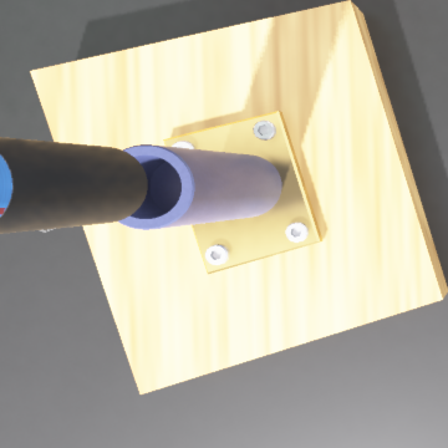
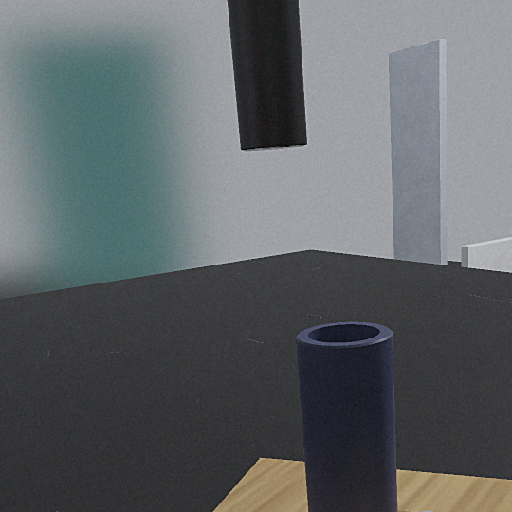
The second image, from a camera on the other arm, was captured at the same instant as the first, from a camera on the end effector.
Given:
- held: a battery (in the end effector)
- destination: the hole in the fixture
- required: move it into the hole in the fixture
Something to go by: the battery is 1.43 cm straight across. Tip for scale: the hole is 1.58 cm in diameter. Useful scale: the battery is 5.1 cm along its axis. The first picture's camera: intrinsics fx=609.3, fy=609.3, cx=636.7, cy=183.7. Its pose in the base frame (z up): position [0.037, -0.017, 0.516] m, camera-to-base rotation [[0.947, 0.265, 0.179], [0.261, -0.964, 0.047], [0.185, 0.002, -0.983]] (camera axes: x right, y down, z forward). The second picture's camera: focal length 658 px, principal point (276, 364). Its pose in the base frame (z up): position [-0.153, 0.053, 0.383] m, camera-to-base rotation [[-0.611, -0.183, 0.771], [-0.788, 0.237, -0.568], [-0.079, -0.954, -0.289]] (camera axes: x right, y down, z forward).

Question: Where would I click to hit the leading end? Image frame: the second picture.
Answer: (274, 148)

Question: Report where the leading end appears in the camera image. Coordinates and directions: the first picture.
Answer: (105, 184)

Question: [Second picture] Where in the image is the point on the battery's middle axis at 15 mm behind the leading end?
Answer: (268, 72)

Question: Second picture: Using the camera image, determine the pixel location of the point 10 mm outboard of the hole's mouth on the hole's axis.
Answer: (341, 288)

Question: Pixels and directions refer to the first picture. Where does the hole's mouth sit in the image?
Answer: (145, 187)

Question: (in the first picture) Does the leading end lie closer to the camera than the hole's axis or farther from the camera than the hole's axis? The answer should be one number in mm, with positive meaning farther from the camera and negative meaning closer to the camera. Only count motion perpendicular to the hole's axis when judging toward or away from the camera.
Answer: -14.6

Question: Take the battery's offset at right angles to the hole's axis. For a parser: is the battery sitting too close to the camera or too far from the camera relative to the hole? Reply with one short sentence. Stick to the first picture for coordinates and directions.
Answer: It is too close to the camera.

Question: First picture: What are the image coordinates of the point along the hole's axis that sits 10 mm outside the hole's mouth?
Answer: (119, 187)

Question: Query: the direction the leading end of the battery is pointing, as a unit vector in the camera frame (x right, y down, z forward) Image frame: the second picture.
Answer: [0.08, 0.95, 0.29]

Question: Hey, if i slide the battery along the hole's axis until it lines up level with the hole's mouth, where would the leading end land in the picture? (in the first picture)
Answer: (212, 184)

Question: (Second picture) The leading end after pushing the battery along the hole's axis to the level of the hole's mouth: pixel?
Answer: (287, 328)

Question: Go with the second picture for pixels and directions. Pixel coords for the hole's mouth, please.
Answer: (343, 333)
